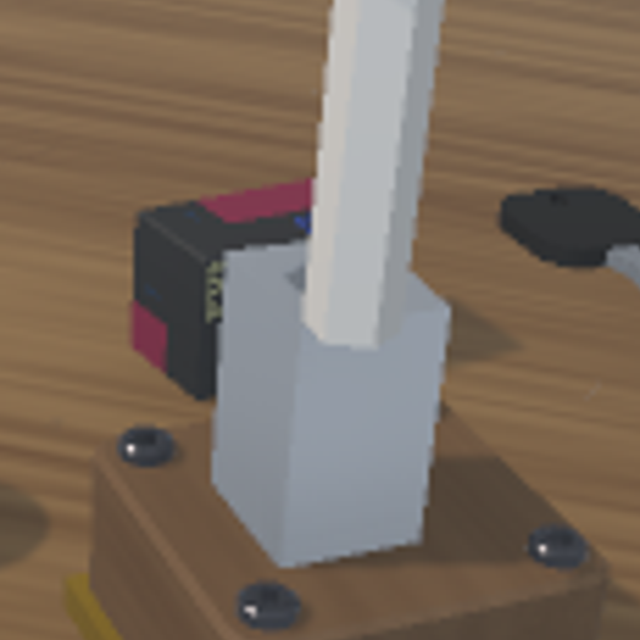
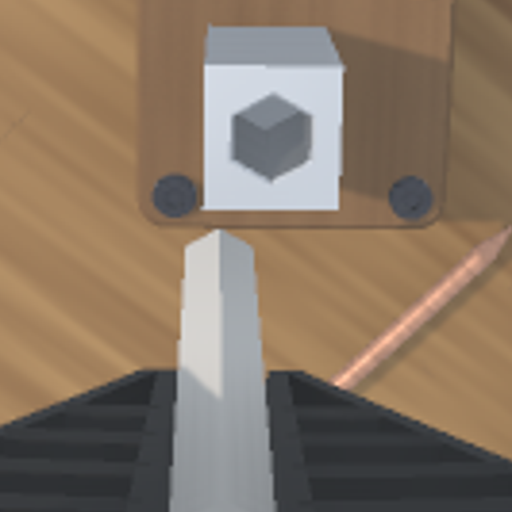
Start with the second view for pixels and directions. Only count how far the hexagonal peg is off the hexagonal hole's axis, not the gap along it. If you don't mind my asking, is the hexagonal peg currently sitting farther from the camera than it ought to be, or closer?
farther
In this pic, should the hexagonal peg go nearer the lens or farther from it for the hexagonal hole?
Nearer
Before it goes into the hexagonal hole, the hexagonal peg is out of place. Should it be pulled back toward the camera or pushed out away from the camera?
Pulled back
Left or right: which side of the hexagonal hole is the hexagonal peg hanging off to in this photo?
left
